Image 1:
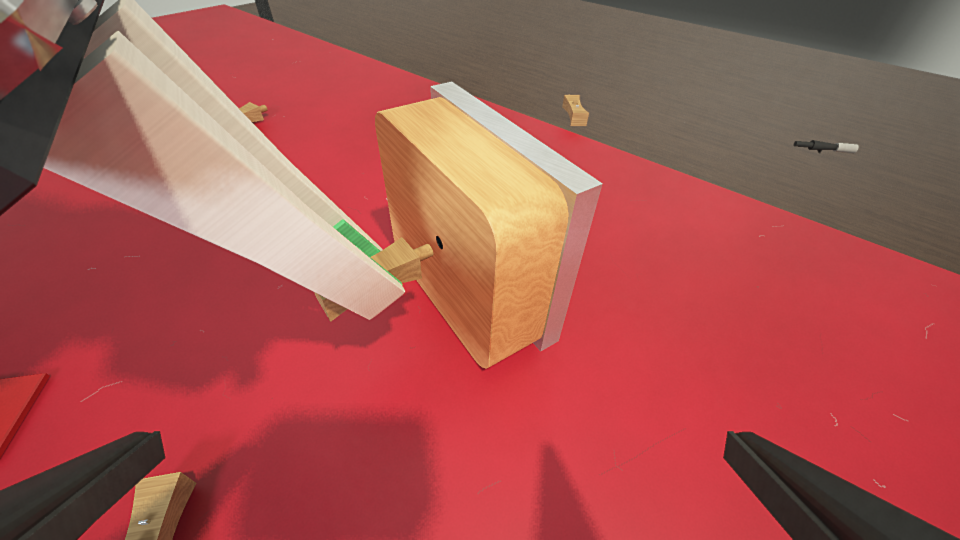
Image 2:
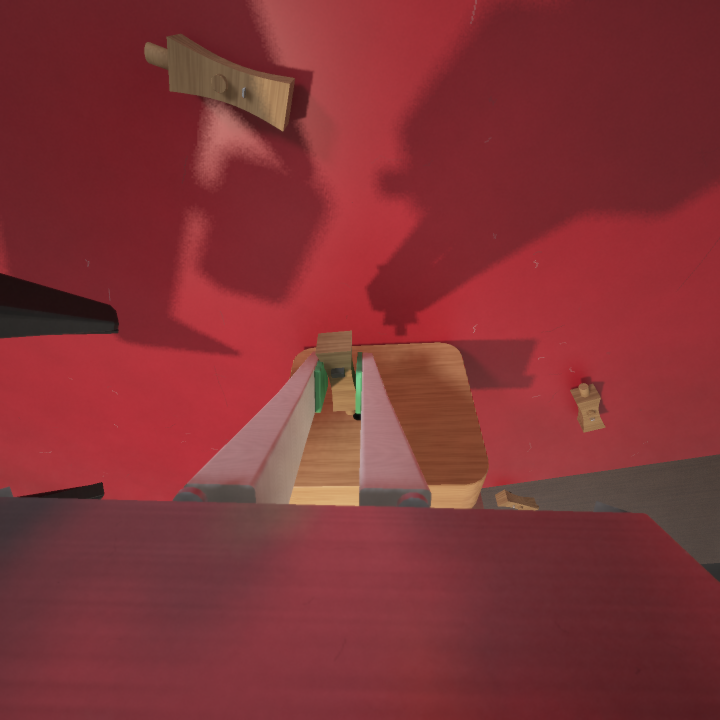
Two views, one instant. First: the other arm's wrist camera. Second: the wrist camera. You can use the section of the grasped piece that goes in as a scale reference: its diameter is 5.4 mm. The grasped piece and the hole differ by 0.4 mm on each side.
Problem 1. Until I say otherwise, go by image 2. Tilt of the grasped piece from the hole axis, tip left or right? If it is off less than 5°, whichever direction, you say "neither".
neither

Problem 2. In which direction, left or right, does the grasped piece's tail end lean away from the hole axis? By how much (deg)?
left, 3°
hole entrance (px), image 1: (439, 242)
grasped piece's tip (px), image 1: (430, 249)
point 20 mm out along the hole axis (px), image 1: (394, 260)
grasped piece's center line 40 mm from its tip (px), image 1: (333, 292)
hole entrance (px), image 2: (359, 415)
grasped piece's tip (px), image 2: (350, 410)
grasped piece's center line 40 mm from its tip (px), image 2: (336, 351)
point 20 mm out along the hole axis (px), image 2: (355, 389)
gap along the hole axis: 6 mm
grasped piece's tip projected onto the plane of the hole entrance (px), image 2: (352, 418)
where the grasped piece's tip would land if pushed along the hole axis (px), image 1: (443, 244)
